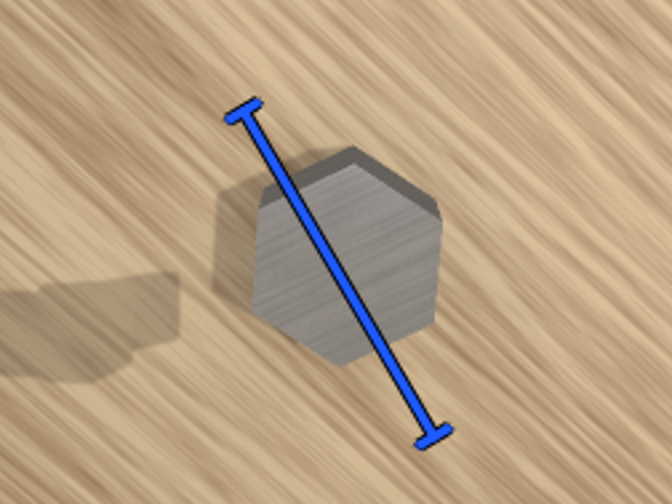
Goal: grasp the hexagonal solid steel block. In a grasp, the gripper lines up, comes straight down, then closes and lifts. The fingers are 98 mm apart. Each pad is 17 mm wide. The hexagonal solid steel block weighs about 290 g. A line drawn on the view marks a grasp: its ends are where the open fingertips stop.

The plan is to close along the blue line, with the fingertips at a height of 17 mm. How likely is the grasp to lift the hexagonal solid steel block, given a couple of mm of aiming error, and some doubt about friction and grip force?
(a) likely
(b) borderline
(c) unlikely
a
